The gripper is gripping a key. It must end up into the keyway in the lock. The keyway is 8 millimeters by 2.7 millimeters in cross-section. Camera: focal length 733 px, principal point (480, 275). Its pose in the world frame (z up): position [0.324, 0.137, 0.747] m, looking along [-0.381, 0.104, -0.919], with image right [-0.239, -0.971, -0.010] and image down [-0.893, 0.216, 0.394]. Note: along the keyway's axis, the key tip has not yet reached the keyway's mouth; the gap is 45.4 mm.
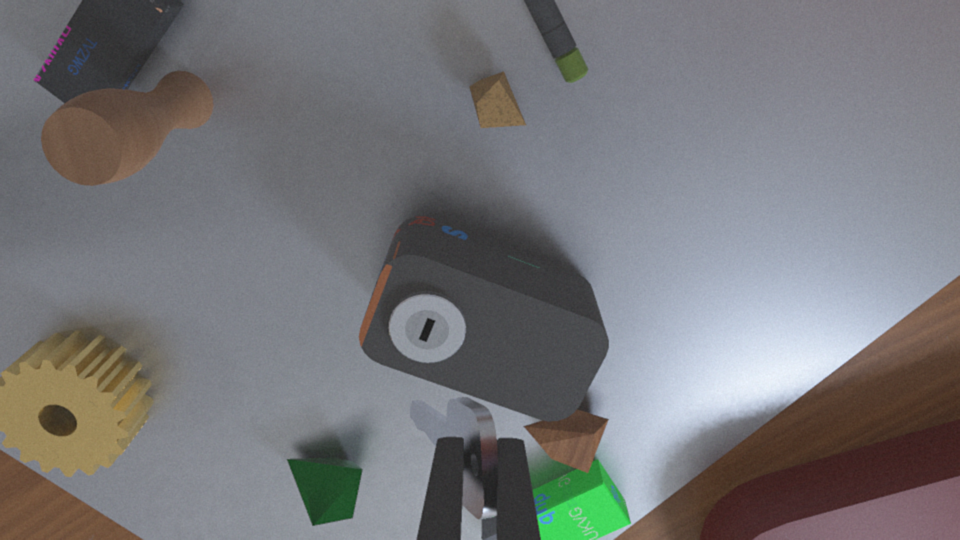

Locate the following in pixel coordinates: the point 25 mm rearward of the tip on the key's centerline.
(444, 435)
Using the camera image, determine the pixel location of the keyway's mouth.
(427, 329)
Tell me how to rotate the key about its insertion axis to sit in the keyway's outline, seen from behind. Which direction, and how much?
Clockwise, 21.0 degrees
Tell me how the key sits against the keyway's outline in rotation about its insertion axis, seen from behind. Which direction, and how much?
Counterclockwise, 21.0 degrees
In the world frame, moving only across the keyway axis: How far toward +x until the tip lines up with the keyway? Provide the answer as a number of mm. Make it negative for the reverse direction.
-0.7
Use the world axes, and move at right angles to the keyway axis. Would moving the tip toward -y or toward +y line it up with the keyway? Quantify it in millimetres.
0.5 mm +y
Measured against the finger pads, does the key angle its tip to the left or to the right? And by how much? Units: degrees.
20.2° left
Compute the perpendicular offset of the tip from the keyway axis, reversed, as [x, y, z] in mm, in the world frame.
[-0.7, 0.5, 0.0]
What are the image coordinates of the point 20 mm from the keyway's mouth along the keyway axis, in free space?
(421, 363)
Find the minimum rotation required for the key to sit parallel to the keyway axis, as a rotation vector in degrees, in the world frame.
[-26, -16, 0]
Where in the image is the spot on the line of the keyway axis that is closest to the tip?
(412, 415)
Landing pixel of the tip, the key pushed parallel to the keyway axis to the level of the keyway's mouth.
(428, 327)
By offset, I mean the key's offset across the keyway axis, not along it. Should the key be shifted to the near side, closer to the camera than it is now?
No
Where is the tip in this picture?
(414, 413)
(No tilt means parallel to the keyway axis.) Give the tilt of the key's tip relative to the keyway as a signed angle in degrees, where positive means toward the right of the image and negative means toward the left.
-16.4°
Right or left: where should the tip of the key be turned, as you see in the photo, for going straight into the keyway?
right
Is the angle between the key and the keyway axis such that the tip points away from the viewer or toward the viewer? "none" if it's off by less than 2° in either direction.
Away
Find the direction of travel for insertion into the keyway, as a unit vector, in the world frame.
[0.00, 0.00, -1.00]
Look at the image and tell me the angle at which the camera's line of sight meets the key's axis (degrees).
18.6
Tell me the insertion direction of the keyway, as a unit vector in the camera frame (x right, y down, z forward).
[0.01, -0.39, 0.92]
